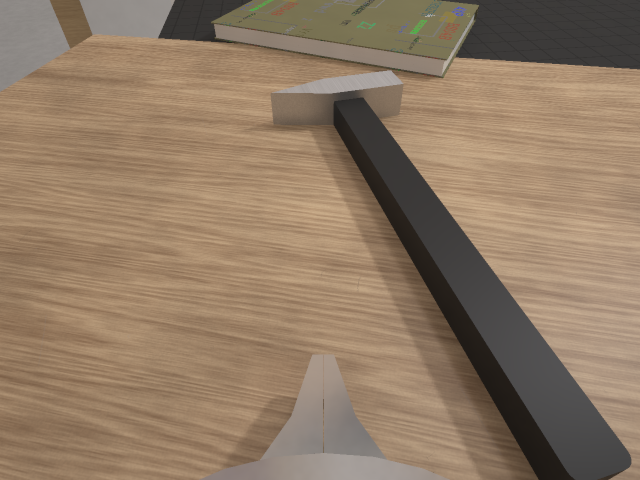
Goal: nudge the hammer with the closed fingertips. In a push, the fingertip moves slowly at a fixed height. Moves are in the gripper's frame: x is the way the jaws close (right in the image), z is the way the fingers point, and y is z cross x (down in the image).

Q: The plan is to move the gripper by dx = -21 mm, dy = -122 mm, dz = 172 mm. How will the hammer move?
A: It slides, and turns clockwise by about 25° (seen from above).
